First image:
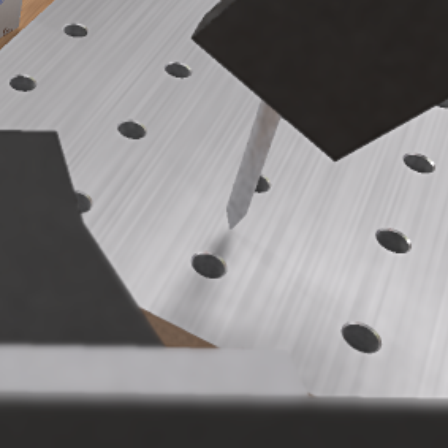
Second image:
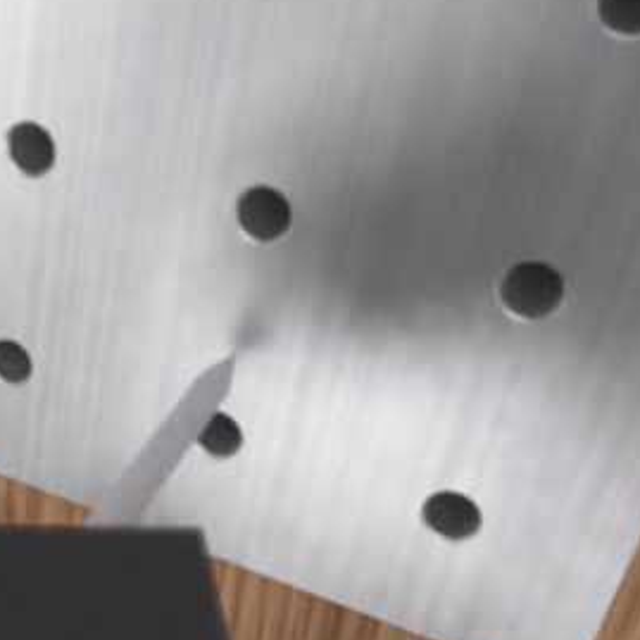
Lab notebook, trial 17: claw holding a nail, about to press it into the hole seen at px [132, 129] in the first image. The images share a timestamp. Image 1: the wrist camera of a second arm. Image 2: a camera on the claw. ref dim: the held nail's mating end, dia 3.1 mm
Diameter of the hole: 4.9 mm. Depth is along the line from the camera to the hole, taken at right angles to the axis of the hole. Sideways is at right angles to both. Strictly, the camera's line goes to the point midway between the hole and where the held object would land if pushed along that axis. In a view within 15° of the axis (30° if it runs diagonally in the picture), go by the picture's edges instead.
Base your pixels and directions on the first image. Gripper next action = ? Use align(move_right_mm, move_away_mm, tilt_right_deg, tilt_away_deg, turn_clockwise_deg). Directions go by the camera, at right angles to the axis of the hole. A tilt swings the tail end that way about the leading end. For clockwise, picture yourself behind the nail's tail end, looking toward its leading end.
align(-20.2, 17.4, 3, 8, 0)
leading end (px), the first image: (230, 228)
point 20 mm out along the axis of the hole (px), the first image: (156, 37)
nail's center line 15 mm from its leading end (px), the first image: (251, 166)
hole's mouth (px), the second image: (29, 149)
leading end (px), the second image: (233, 356)
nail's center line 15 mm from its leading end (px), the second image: (165, 448)
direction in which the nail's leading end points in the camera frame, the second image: [0.48, -0.56, 0.68]
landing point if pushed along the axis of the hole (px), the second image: (235, 354)
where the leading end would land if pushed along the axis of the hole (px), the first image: (229, 230)
